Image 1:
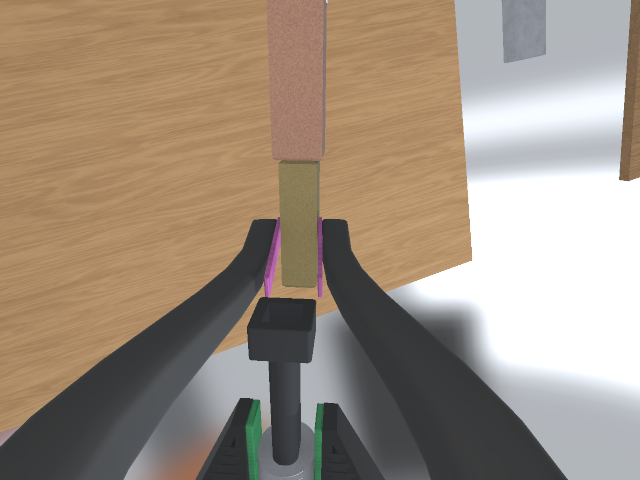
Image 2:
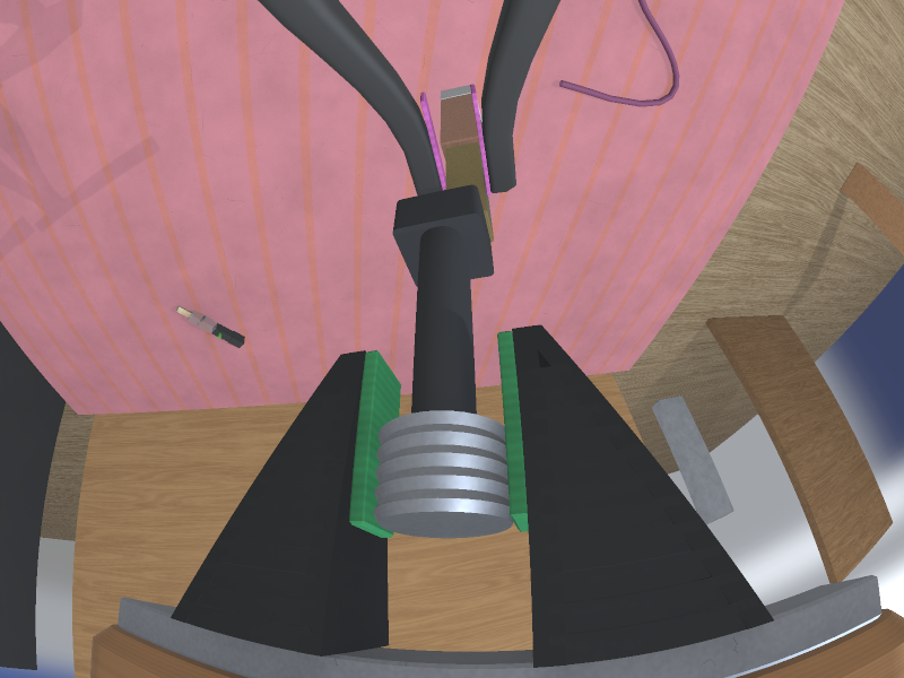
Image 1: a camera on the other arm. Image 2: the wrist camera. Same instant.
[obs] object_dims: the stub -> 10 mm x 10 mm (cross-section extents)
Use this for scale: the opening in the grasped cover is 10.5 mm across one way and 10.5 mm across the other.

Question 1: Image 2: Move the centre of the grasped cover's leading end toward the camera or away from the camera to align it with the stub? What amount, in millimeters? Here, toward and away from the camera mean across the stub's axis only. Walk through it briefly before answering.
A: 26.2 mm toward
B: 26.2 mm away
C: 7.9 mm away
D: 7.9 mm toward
Image 2: leading end at (445, 222), stub at (470, 232)
Image 1: leading end at (283, 312), stub at (301, 281)
Let g be the gap along the axis, d the offset away from image 2's camera, and s the offset to the right in image 2
s ≈ -5.7 mm
In image 2 it looks -2.6 mm out along the axis: 0.64 g + 0.76 d + 0.03 s = -2.6
In image 1 it looks 8.8 mm out along the axis: 0.89 g - 0.45 d - 0.04 s = 8.8
Solving: g = 5.6 mm, d = -7.9 mm
=> C
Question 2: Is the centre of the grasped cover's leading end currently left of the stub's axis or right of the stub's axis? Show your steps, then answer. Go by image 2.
Leading end at (445, 222), stub at (470, 232)
Gap along the axis ≈ 5.7 mm
Pushed straight on, it lands at (445, 207)
Its miss has a component of 24.3 px left
Scale that way ≈ 4.25 px/mm
Offset = 24.3 / 4.25 = 5.7 mm
=> left
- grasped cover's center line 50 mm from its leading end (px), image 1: (287, 444)
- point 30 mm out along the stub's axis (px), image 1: (301, 363)
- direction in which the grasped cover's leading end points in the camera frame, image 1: [0.01, -0.94, -0.35]
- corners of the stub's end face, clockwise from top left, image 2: (450, 223), (483, 217), (489, 241), (458, 247)
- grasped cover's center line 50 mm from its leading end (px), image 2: (446, 439)
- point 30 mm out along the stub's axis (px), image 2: (476, 331)
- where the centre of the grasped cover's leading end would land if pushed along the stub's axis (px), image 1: (283, 294)
